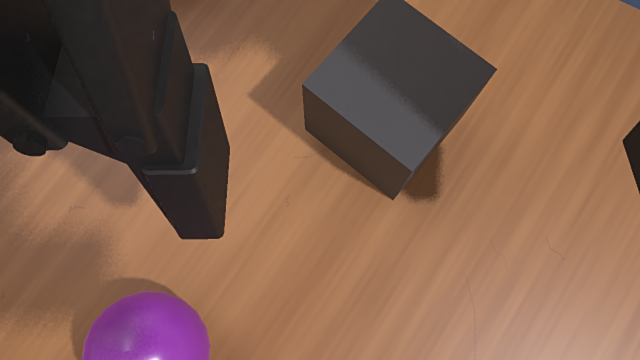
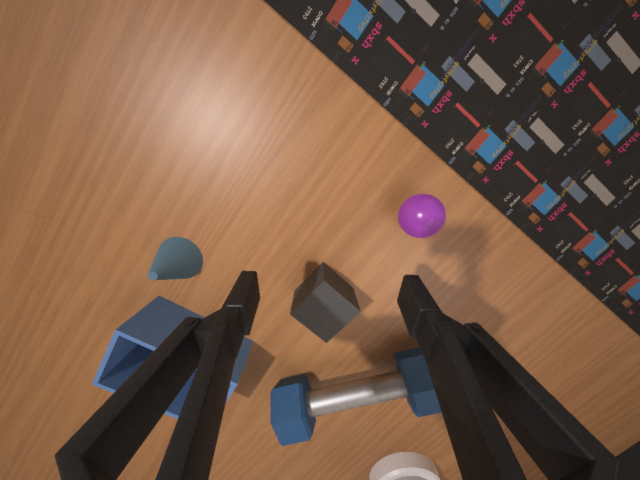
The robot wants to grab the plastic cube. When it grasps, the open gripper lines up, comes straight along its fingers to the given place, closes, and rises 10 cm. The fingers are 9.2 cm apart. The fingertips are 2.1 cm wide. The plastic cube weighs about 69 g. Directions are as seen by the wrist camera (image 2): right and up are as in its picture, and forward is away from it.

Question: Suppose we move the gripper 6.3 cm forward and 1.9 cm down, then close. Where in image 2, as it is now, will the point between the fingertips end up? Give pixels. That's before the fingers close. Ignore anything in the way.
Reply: [327, 294]

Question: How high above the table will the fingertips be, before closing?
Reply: 2.2 cm

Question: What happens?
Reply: It's held firmly, and lifts cleanly.

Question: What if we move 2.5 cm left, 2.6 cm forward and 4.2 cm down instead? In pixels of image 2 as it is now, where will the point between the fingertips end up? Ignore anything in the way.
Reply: [295, 334]

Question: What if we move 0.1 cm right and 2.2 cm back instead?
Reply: [332, 294]

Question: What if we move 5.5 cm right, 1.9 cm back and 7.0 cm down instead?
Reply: [426, 415]

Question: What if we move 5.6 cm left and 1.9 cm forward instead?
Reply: [251, 281]

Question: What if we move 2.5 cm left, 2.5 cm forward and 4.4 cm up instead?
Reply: [295, 222]

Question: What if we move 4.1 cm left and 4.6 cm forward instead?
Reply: [278, 276]

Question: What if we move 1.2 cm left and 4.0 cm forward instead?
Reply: [313, 277]

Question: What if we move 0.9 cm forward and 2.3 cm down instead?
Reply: [329, 317]
